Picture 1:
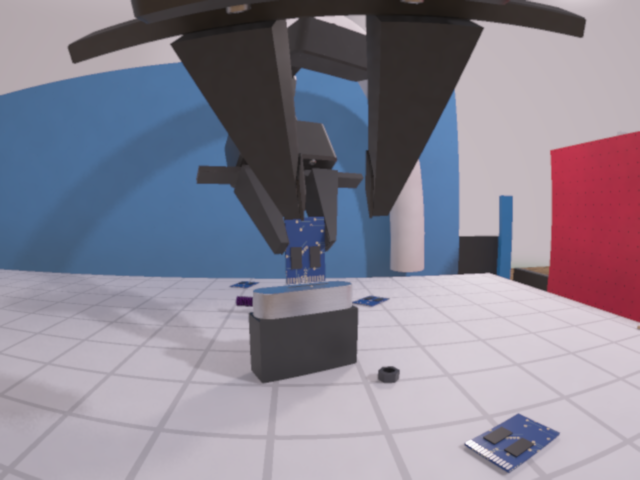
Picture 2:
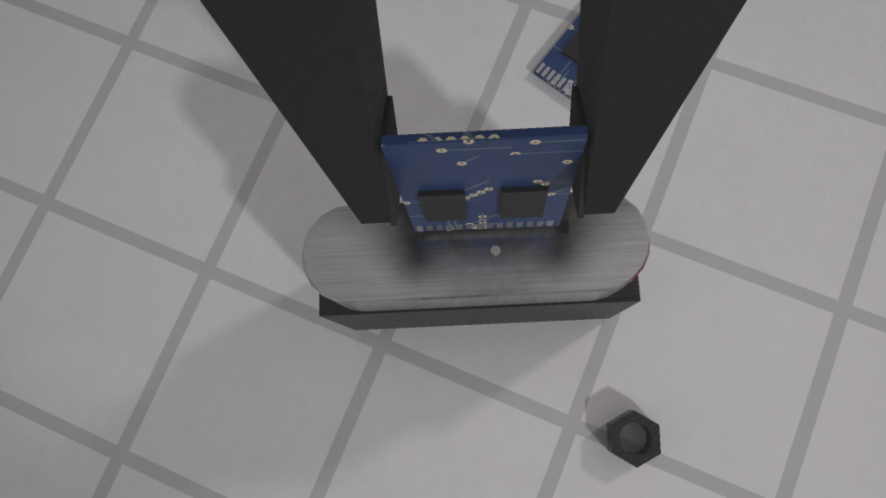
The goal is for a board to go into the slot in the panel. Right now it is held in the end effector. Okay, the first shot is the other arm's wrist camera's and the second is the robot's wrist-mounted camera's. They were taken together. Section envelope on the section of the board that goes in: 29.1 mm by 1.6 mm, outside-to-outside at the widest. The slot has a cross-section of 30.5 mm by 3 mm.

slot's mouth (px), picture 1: (308, 285)
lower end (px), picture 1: (306, 282)
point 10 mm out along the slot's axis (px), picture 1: (308, 271)
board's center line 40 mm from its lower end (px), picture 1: (304, 223)
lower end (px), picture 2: (486, 225)
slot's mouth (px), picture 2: (494, 230)
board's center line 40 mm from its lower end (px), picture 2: (483, 147)
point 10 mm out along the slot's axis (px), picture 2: (494, 218)
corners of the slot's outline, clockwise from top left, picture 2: (420, 227), (568, 219), (569, 233), (421, 241)
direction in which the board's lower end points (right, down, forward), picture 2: [0.07, 0.25, 0.96]
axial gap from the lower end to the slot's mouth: 2.0 mm
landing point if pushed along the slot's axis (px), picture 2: (486, 227)
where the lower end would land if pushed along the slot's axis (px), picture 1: (306, 285)

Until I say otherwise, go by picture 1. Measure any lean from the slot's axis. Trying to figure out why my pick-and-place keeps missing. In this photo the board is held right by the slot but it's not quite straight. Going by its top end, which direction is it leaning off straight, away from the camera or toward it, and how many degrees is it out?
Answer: Away from the camera, 3°

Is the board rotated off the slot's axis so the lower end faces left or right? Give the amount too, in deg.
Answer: right, 1°
